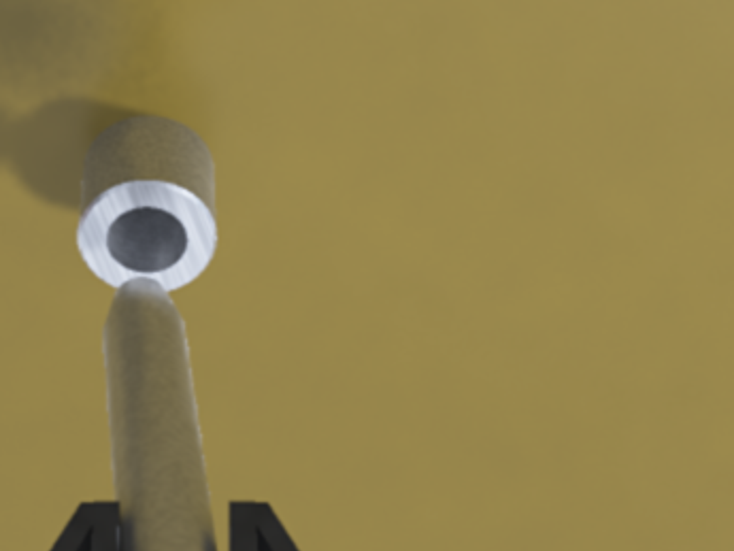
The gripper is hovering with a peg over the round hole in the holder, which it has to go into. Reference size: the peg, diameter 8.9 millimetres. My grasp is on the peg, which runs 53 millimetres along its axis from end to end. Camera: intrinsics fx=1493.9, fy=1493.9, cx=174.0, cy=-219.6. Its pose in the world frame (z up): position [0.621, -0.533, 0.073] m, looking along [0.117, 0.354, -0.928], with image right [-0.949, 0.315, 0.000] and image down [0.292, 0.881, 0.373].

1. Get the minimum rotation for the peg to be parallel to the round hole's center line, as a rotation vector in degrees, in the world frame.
[1, 5, 0]

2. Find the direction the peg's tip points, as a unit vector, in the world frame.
[0.09, -0.02, -1.00]

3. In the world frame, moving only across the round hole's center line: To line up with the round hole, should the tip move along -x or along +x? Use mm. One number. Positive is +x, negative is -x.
-0.6

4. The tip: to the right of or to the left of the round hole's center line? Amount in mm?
left, 0.6 mm

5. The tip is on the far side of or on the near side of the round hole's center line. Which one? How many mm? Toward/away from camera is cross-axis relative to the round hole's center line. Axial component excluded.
far side, 0.2 mm

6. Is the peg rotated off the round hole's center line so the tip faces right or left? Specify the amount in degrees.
left, 5°
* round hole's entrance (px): x=146, y=240
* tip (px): x=140, y=298
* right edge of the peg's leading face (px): x=166, y=297
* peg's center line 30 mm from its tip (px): x=164, y=522
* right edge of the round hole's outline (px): x=187, y=241
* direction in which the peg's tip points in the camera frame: [-0.10, -0.36, 0.93]
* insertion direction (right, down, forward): [0.00, -0.37, 0.93]
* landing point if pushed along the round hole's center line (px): x=141, y=241
